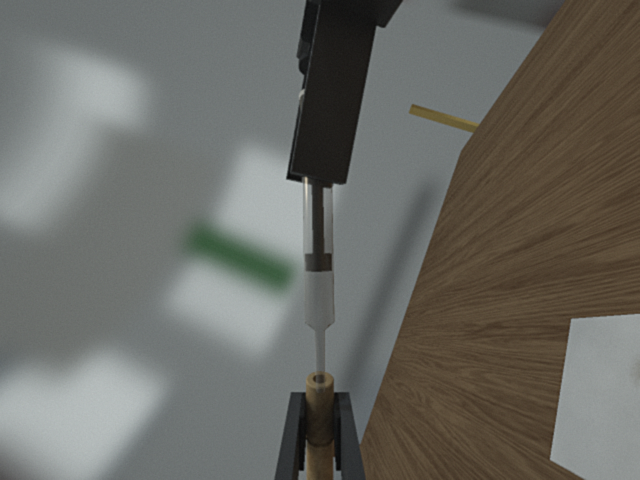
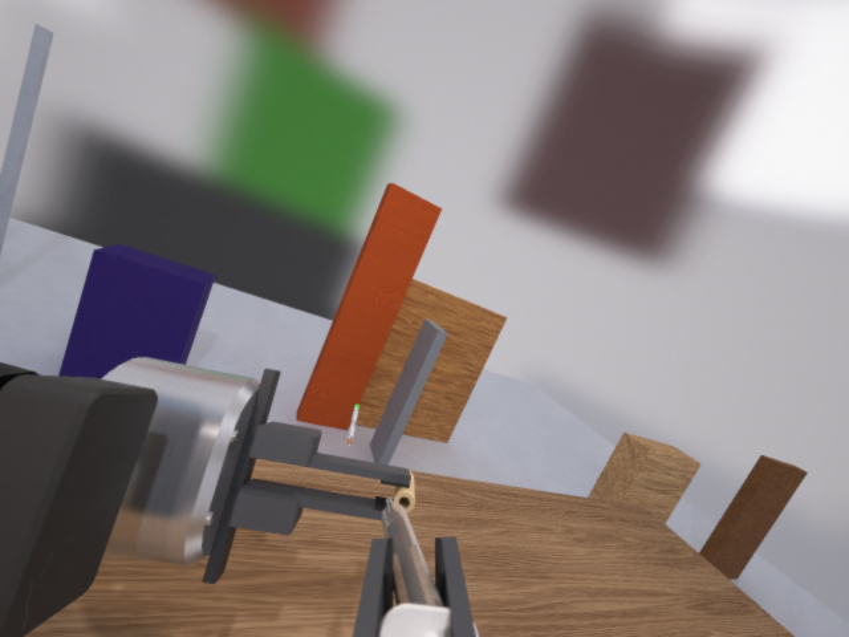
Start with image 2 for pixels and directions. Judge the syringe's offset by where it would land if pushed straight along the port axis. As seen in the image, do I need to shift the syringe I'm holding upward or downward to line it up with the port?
downward

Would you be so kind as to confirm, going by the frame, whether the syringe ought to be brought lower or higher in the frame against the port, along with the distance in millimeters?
Lower, 1.2 mm

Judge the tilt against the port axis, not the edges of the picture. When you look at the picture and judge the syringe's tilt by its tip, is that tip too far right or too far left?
The tip is too far left.

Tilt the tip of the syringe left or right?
Right

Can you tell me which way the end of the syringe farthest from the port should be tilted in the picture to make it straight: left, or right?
Left

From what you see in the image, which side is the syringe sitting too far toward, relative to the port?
The left
